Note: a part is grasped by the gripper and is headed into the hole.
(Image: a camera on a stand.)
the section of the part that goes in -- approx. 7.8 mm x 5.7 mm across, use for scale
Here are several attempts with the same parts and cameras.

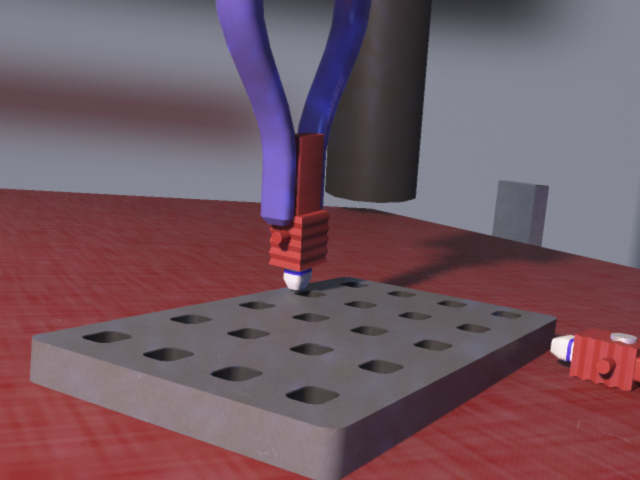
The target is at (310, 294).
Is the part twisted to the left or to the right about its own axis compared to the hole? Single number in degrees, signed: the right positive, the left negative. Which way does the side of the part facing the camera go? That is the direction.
-2.4

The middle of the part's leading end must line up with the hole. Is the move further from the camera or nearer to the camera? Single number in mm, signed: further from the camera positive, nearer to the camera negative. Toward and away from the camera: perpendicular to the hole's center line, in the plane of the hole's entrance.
-2.4

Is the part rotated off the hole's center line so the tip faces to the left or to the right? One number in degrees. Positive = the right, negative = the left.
2.4

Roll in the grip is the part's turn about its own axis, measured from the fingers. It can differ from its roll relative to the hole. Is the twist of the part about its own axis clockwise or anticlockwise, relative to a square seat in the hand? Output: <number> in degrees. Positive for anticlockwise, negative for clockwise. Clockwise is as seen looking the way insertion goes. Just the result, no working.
-7.3

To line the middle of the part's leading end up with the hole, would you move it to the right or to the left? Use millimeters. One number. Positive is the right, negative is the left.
3.9
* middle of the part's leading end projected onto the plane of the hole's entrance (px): (296, 291)
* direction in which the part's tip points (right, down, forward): [-0.05, 0.97, 0.23]

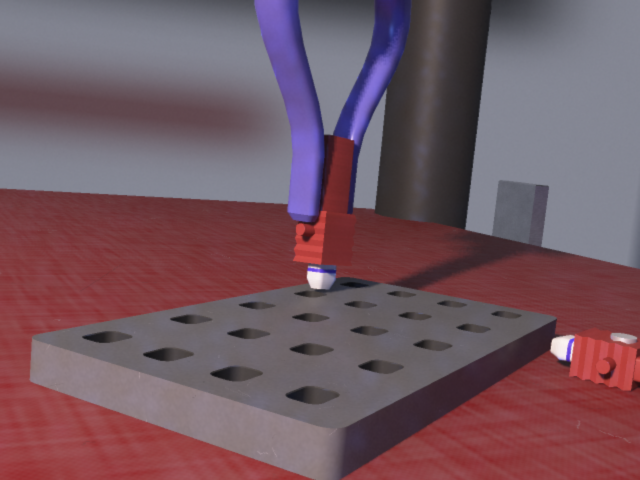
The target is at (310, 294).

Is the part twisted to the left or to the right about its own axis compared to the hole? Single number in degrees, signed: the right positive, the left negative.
-10.6

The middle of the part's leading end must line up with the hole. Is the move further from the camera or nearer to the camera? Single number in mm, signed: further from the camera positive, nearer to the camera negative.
-4.0

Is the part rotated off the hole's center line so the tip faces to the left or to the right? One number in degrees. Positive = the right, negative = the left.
-0.1

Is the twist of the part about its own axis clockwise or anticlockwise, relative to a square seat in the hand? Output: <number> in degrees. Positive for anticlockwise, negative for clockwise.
-10.5

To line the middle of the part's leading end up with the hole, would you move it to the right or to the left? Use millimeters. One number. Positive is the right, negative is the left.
-2.5
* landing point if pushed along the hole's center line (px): (319, 292)
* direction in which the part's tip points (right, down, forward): [-0.10, 1.00, 0.01]

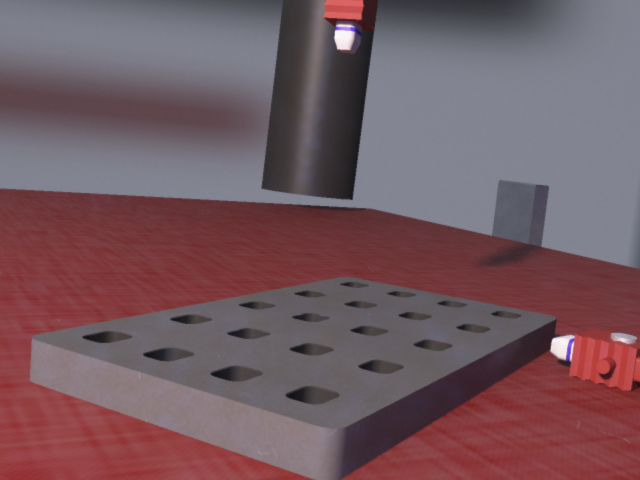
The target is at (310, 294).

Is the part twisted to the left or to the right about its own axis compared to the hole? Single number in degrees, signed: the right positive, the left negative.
12.5

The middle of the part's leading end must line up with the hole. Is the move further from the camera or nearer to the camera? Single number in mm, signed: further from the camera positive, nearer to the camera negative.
1.9

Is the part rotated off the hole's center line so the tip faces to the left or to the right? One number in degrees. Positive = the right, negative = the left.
-1.4

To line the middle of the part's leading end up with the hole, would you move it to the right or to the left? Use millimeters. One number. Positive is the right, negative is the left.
-3.2
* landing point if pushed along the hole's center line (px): (322, 296)
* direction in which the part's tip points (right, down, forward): [-0.12, 0.99, 0.06]

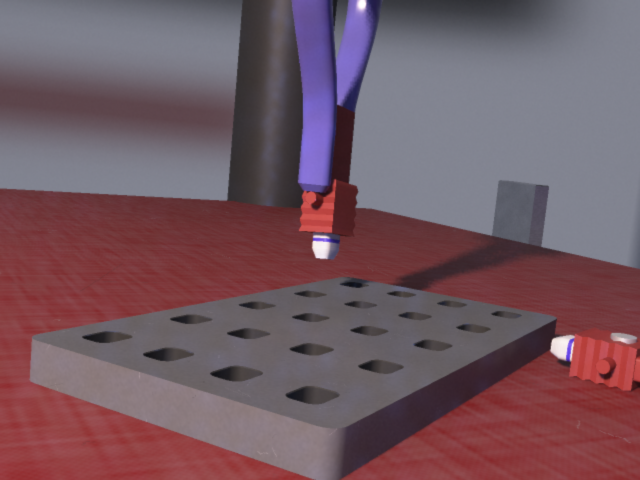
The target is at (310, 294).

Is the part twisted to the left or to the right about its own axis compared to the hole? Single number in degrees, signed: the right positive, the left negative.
0.6

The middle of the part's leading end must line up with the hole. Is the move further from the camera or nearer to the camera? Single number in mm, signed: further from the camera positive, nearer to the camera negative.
-4.6

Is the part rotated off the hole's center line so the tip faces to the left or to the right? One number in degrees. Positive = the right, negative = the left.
0.5

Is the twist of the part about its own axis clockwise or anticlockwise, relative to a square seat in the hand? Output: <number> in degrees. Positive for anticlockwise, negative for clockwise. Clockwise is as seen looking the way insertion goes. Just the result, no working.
-15.7

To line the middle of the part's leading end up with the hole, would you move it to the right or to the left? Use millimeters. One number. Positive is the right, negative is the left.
-3.0
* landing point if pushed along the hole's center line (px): (321, 292)
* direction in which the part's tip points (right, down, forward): [-0.09, 1.00, -0.04]

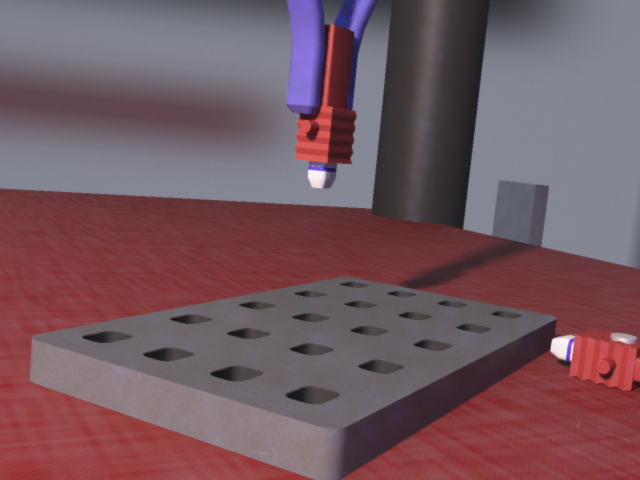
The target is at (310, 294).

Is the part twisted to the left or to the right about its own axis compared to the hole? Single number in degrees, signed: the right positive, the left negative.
0.0

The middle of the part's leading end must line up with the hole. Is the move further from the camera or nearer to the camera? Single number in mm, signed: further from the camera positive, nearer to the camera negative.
0.0

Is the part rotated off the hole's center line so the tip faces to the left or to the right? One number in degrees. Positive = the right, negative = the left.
0.0

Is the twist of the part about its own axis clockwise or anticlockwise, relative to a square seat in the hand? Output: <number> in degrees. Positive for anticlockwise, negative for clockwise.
0.0

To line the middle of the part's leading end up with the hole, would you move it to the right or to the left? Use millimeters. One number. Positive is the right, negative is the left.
0.0
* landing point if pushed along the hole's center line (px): (310, 294)
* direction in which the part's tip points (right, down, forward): [-0.10, 0.99, 0.12]

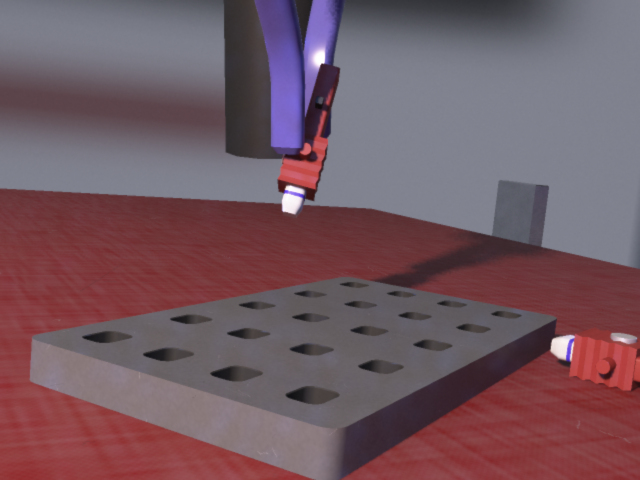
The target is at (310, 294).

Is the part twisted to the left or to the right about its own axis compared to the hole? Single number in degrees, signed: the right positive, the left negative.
29.2

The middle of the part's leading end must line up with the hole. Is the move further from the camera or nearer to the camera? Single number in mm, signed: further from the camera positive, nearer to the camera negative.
0.5

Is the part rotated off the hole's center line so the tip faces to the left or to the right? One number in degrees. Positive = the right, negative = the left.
-10.1

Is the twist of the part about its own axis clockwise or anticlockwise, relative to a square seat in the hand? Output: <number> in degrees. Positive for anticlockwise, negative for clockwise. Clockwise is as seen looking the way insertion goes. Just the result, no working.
10.5

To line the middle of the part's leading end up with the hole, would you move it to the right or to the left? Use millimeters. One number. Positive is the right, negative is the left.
7.8
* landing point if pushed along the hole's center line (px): (282, 291)
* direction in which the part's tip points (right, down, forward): [-0.26, 0.95, -0.19]

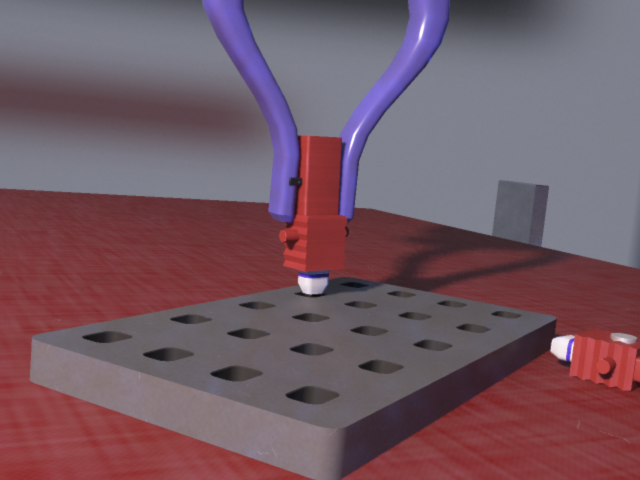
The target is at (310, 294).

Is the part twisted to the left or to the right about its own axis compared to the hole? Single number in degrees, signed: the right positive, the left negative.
-22.5

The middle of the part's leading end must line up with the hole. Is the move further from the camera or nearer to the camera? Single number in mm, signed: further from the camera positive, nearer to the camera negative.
1.8

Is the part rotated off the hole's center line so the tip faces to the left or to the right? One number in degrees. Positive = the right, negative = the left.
2.9

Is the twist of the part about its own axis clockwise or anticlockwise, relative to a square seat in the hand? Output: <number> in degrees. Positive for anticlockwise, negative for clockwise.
9.1

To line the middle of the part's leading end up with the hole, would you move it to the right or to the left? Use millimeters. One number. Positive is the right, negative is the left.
-0.6
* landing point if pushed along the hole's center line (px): (312, 295)
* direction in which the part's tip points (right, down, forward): [-0.05, 0.99, 0.11]

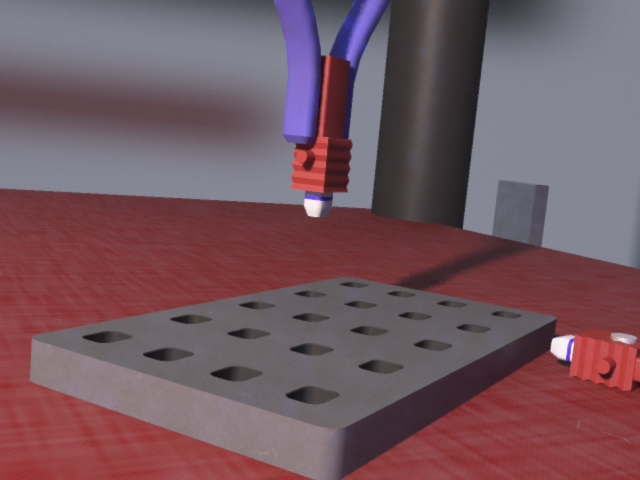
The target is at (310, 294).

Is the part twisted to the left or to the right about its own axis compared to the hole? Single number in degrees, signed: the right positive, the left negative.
0.0

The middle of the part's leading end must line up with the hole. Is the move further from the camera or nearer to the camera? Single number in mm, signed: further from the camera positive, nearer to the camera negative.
-0.2

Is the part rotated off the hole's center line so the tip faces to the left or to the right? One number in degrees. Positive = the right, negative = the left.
0.1

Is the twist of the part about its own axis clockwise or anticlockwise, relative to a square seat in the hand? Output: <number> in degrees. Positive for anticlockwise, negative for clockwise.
0.0

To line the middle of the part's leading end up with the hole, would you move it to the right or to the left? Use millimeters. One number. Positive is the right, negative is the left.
0.3
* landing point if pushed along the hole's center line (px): (309, 293)
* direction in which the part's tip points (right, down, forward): [-0.09, 0.99, 0.12]
